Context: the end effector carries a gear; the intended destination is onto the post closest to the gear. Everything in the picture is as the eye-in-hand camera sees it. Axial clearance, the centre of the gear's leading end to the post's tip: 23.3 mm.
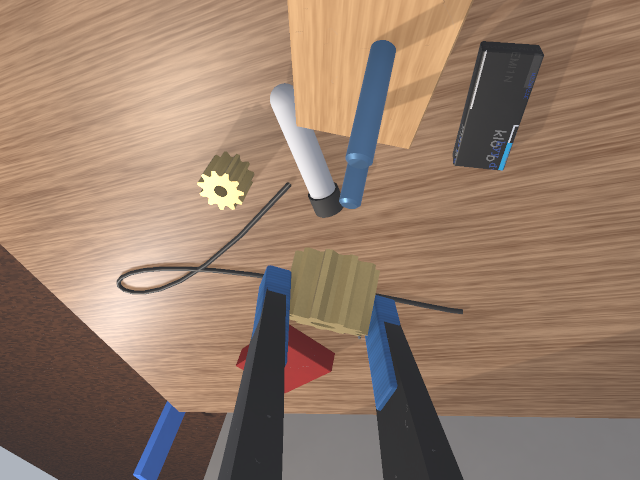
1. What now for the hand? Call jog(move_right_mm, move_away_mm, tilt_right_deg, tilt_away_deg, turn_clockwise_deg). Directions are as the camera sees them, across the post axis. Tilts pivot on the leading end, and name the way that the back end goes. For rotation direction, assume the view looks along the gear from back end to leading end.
jog(-0.1, -0.2, 0, 0, 0)
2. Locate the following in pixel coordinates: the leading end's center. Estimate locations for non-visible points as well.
[337, 262]
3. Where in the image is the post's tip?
[349, 205]
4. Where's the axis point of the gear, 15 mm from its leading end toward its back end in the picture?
[328, 301]
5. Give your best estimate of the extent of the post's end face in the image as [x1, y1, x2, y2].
[341, 202, 357, 209]
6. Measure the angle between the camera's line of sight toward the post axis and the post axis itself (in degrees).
68.3
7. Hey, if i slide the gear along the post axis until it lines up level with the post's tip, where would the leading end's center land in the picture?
[349, 206]
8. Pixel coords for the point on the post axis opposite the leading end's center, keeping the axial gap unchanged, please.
[336, 262]
